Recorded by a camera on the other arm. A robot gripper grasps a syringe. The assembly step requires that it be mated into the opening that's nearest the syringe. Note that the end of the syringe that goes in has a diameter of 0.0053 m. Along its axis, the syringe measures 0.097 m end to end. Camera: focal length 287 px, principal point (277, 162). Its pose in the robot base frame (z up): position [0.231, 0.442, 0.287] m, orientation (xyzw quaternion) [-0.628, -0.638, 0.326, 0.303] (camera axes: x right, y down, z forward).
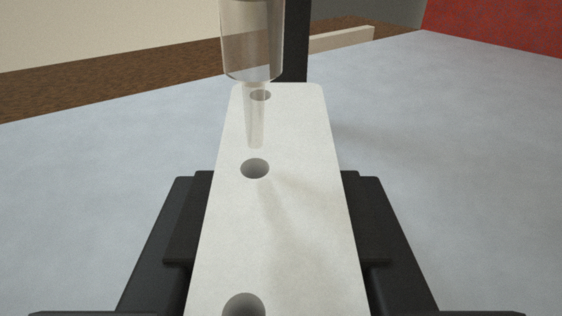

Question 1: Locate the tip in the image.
(255, 144)
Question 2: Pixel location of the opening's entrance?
(254, 168)
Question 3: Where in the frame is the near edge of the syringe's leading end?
(255, 148)
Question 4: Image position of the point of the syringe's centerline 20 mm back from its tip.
(253, 70)
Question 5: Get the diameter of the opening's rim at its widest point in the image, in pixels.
29
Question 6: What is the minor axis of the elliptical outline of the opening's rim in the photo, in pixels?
21
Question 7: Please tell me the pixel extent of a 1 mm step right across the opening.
3.6
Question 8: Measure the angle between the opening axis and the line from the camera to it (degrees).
44
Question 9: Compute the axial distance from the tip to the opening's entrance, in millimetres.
6.9
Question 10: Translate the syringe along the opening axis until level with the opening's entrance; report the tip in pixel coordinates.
(256, 162)
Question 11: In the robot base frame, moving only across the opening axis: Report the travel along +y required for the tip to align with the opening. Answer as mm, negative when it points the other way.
-0.3
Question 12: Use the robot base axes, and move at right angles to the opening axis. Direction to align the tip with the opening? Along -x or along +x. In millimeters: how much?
2.1 mm +x
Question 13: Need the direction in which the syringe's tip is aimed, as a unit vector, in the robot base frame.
[-0.05, -0.05, -1.00]
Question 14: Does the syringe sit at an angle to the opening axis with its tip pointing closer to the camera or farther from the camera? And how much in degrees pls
5° closer
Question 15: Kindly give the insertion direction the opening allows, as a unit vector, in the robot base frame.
[-0.13, -0.03, -0.99]
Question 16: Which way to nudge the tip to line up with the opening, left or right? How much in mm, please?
0.5 mm left
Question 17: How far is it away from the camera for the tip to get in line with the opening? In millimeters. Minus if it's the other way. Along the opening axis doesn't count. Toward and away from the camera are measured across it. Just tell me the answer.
-2.1
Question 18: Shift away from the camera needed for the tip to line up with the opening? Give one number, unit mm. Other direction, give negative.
-2.1
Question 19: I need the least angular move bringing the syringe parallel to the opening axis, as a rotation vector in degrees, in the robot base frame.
[1, 5, 0]
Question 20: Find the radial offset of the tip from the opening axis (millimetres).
2.2
